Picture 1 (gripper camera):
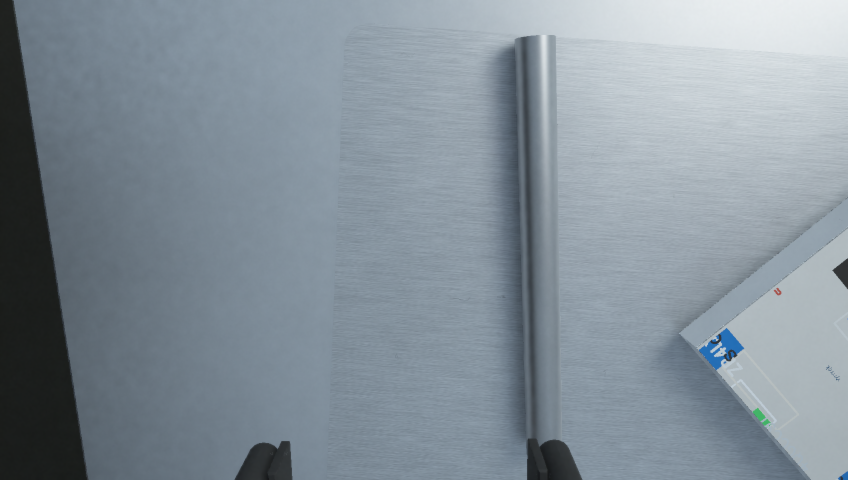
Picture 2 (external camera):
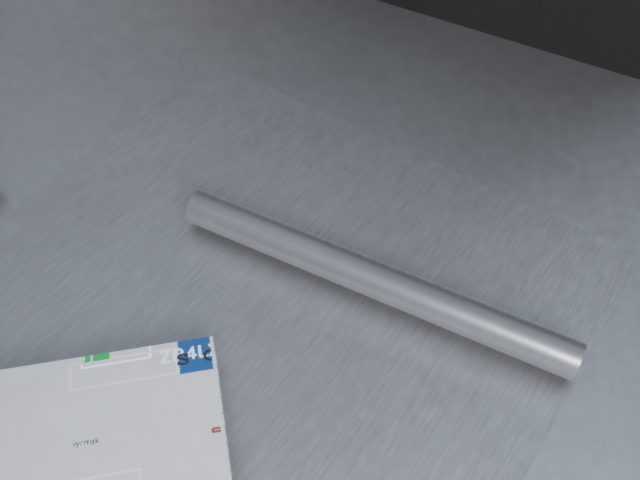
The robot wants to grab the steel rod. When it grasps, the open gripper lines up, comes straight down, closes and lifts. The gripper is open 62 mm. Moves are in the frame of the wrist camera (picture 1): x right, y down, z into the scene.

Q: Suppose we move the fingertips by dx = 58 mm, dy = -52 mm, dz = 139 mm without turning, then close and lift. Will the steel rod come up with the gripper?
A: Yes
